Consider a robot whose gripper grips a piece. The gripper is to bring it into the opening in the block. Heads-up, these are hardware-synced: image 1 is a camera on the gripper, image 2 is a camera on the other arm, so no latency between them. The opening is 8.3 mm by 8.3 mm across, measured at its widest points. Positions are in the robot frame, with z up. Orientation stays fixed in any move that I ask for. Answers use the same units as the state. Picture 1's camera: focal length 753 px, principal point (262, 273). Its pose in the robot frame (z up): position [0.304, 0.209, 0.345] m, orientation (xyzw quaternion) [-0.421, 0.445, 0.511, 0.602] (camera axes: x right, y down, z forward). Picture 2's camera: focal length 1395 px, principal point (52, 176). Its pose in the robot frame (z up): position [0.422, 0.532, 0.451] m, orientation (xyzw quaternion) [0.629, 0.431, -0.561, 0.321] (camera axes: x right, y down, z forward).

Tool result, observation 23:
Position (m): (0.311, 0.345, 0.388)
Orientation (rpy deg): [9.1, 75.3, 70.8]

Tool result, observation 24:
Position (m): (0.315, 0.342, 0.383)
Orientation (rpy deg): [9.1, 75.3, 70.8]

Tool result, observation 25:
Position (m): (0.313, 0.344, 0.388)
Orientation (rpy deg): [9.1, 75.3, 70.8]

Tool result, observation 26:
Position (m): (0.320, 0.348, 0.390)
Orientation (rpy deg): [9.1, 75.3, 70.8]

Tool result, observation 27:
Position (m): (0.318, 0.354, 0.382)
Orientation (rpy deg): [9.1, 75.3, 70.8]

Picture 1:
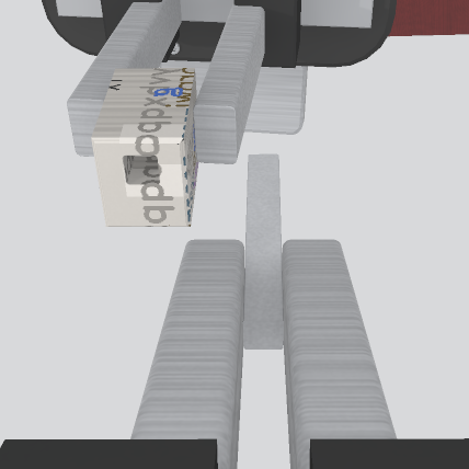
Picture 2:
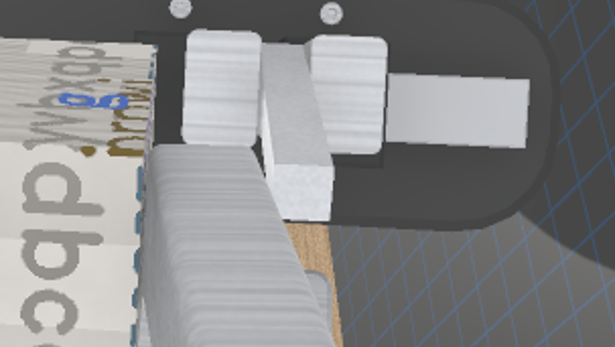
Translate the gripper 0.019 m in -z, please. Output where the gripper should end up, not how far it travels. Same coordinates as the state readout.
(0.318, 0.354, 0.363)
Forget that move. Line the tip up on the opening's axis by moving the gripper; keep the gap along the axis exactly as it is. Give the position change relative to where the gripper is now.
(-0.003, -0.006, 0.029)
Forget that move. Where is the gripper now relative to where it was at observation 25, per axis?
(0.005, 0.010, -0.006)
